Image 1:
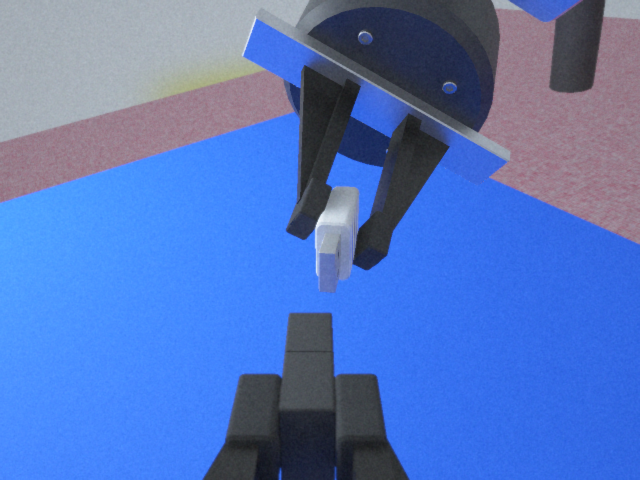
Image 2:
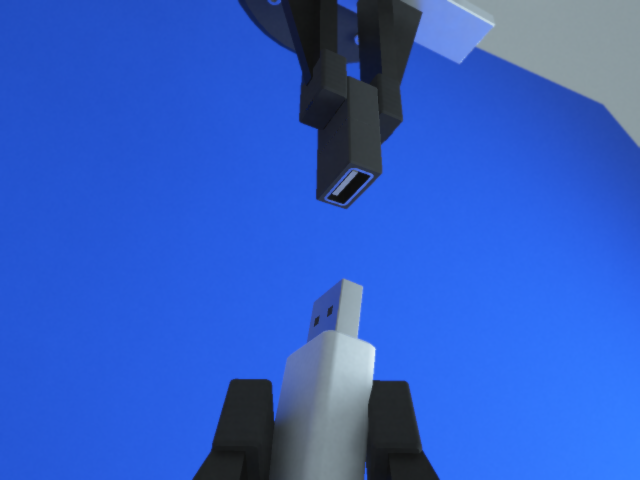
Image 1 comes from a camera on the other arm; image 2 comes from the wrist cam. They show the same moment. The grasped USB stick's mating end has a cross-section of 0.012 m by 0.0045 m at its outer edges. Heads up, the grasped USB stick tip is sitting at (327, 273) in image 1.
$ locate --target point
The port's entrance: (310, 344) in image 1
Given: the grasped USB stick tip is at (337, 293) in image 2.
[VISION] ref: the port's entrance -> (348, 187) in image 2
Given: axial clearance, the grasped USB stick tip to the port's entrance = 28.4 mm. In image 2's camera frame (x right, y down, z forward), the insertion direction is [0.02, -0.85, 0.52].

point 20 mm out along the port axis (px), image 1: (312, 295)
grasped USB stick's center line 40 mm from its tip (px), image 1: (343, 215)
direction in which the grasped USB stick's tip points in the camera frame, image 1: [-0.15, 0.42, -0.90]
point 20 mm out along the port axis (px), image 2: (349, 264)
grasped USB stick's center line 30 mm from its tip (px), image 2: (313, 458)
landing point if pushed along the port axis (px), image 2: (337, 178)
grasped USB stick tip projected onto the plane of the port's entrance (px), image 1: (328, 337)

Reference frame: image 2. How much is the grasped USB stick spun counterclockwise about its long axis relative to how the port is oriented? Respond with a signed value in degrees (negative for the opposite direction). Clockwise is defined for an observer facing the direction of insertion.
0

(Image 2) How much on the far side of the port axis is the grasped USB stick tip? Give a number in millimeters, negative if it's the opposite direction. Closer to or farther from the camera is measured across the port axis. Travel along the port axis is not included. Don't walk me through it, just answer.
-3.3

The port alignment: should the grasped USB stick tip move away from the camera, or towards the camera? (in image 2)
away

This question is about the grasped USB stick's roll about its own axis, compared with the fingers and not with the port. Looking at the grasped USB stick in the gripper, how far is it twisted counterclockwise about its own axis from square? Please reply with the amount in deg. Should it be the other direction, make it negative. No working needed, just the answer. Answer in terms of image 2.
-29

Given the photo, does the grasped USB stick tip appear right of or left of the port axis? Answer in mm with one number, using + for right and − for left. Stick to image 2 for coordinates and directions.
-2.4

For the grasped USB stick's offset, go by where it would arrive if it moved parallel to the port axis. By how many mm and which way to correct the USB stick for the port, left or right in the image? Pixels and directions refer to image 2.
2.4 mm right

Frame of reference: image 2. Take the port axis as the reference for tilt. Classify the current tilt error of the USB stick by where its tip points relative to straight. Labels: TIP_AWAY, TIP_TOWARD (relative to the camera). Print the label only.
TIP_AWAY

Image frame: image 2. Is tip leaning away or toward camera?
away

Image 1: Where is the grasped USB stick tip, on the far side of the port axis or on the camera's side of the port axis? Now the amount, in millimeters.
camera's side, 1.7 mm

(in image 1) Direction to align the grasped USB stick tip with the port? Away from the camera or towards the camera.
away
